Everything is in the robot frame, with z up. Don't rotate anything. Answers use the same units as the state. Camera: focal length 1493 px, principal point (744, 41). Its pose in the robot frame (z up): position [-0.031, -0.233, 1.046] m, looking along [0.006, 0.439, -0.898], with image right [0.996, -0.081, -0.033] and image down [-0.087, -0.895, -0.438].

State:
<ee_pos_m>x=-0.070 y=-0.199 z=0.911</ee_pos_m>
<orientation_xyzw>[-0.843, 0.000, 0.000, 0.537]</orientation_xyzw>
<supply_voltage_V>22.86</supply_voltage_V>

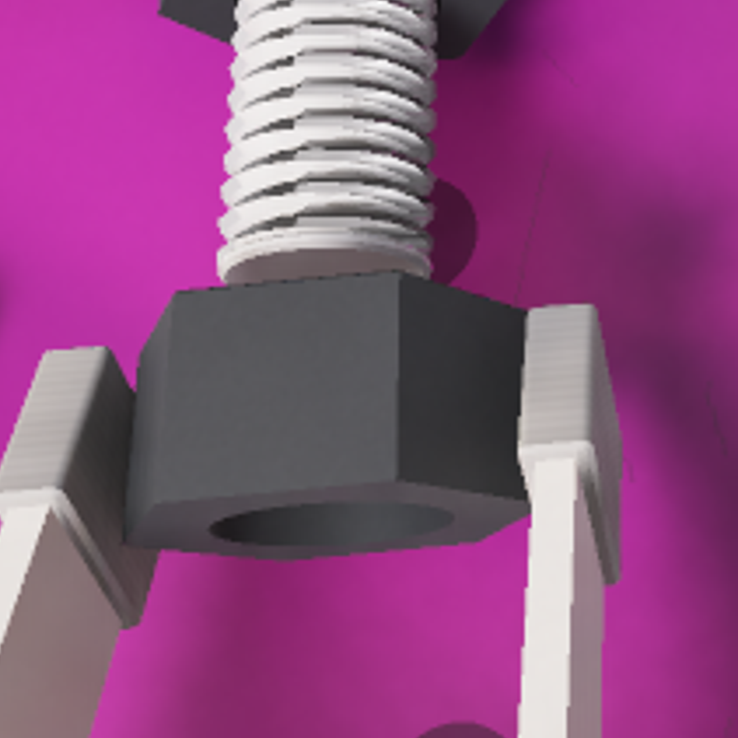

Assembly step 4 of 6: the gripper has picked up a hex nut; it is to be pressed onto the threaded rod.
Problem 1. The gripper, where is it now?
x=-0.070 y=-0.199 z=0.911
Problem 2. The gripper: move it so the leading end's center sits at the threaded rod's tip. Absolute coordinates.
x=-0.072 y=-0.194 z=0.910
